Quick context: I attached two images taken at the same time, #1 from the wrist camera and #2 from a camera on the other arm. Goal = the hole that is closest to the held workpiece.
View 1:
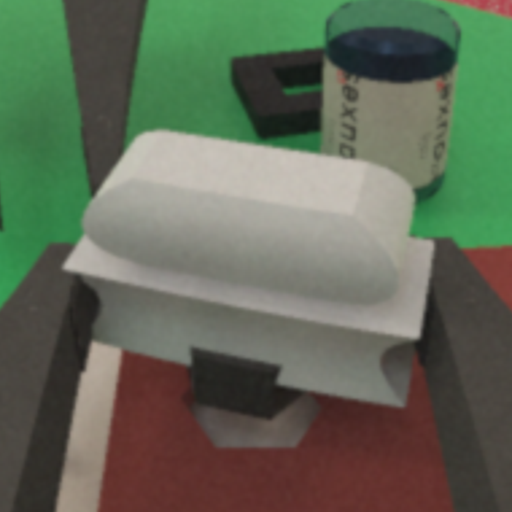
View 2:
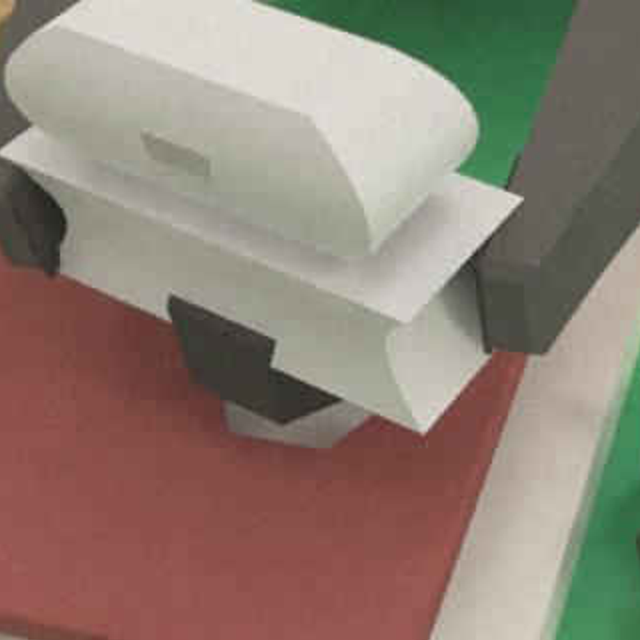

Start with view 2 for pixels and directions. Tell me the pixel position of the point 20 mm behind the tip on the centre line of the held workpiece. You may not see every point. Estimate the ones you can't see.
(261, 205)

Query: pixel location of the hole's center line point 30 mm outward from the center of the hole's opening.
(250, 166)

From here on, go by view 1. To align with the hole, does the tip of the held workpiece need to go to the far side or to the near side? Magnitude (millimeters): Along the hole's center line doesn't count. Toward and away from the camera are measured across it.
Near side, 1.9 mm

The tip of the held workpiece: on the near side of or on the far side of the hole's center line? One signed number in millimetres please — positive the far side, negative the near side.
1.9

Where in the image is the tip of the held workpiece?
(251, 366)

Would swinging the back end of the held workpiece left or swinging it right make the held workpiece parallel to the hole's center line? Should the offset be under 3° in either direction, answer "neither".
neither

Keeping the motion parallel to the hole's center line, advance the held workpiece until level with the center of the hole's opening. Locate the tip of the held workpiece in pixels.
(252, 389)

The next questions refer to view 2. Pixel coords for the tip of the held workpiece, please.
(295, 349)

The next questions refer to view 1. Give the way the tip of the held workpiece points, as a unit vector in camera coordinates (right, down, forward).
[0.01, 0.86, 0.50]

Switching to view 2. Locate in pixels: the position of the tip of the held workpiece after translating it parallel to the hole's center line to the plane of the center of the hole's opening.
(305, 382)

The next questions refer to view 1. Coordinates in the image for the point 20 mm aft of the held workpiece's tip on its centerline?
(251, 276)

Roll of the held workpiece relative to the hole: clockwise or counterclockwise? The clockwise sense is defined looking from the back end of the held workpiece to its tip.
Clockwise

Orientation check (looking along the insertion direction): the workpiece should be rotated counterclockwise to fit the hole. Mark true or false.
True

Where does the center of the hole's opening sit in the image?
(255, 397)

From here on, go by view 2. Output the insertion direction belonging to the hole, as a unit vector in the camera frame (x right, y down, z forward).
[0.03, 0.58, 0.82]

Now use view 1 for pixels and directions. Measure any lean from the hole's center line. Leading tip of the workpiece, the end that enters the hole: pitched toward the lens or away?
Away

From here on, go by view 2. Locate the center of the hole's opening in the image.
(307, 370)
